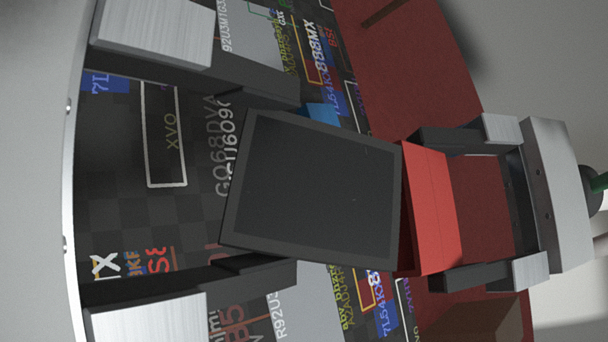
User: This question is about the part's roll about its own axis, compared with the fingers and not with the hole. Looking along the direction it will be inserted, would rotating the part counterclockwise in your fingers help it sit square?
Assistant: No
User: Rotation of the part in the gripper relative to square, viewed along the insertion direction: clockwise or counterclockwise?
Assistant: Counterclockwise
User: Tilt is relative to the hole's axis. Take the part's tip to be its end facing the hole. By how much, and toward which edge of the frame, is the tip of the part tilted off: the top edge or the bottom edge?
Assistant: 8° toward the bottom edge
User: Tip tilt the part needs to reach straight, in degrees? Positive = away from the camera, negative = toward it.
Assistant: +21°
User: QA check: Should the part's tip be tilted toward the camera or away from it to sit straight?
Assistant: The tip should be tilted 21° away from the camera.
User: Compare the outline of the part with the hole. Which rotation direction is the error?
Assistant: Clockwise
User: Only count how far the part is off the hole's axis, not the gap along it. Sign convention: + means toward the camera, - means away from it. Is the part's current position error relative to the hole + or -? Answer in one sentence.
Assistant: The error is +.
